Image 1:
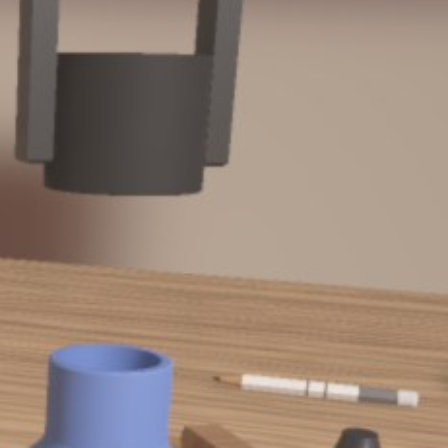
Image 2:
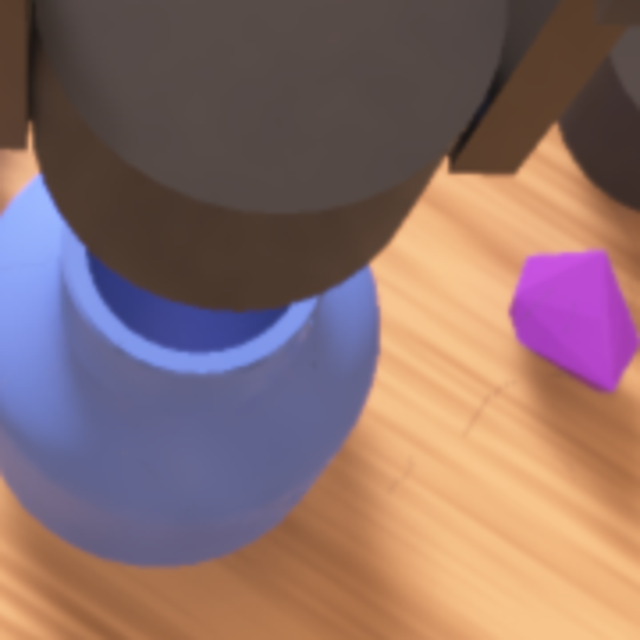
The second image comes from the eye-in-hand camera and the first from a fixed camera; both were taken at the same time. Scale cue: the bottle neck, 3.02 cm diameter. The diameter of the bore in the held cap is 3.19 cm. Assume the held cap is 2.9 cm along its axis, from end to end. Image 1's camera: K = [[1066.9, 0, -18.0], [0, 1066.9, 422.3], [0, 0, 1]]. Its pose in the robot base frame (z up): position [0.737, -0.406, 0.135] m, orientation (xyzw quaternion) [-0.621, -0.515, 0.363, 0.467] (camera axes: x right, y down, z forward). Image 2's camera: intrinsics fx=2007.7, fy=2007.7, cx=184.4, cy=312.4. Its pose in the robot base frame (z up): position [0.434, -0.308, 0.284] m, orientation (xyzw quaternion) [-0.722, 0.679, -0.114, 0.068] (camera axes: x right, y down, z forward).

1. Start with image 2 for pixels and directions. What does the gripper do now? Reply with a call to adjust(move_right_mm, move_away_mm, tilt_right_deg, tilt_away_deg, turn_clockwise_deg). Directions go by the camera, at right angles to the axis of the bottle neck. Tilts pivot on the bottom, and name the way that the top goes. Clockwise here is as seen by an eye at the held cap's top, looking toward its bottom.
adjust(0.0, 0.1, -1, 0, 0)
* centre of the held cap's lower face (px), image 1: [122, 188]
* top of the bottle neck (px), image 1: [110, 357]
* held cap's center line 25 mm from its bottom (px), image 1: [128, 74]
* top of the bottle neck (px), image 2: [197, 244]
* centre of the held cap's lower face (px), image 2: [232, 117]
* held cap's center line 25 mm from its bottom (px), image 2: [265, 7]
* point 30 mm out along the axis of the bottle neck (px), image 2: [222, 154]
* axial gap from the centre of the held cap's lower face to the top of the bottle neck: 4.03 cm
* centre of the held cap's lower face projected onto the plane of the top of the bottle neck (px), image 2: [197, 245]
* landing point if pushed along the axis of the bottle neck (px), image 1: [110, 357]
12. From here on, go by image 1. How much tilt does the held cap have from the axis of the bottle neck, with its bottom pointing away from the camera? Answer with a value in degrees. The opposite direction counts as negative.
0
